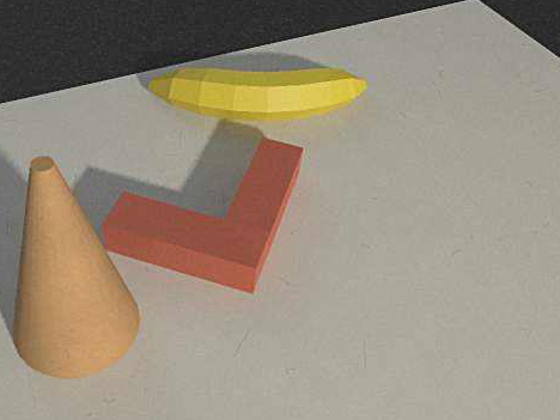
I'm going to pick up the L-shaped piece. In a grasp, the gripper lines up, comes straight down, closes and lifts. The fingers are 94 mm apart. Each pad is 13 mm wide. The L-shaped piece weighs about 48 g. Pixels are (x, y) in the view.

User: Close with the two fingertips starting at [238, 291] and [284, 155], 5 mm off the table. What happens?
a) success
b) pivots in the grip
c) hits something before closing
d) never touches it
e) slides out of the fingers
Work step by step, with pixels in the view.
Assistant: Way in: clear.
The fingers overlap it by 13 mm from their tips.
Width at the pads: 84 mm
Once gripped, the pads press on it head-on.
Weight: about 48 g
Center of mass: [224, 218], 18 mm horizontally from the middle of where it's gripped
The pads can hold that.
Answer: a
